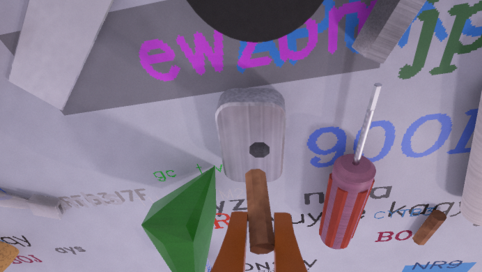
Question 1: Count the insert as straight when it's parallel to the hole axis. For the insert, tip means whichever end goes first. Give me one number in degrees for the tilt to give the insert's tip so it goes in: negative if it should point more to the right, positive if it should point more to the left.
-6.3°

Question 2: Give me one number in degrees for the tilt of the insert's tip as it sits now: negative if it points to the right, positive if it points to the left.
+6.3°

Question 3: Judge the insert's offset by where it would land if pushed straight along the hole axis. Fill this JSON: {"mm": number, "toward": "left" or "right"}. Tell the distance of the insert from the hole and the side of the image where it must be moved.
{"mm": 1.3, "toward": "right"}

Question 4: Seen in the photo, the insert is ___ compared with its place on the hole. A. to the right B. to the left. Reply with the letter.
B

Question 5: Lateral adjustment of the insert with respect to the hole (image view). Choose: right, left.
Right
